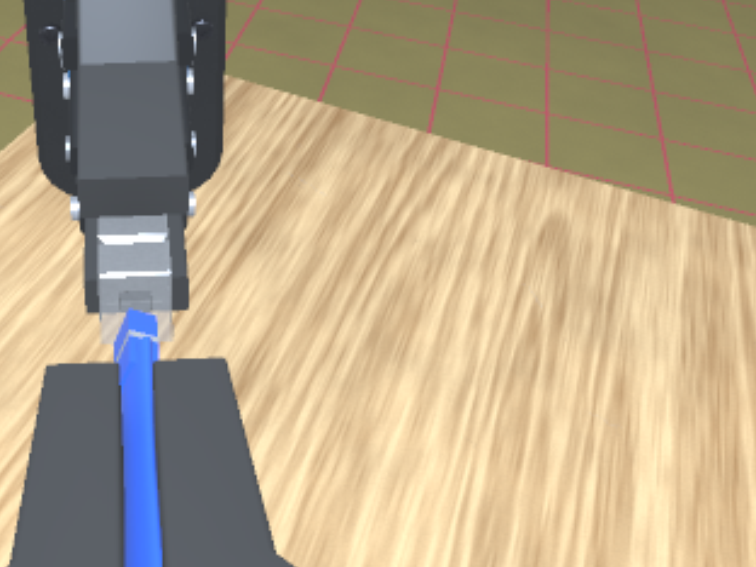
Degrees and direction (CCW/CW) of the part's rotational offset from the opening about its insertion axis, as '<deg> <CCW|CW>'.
21 CW
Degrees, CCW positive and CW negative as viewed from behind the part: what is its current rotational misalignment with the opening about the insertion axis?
-21°
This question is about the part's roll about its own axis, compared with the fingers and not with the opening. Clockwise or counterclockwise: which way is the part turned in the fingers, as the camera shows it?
clockwise
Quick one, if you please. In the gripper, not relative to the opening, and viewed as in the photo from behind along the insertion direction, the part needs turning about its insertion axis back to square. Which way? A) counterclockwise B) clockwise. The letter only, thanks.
A
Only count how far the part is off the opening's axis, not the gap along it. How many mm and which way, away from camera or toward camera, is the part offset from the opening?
13.4 mm toward the camera.
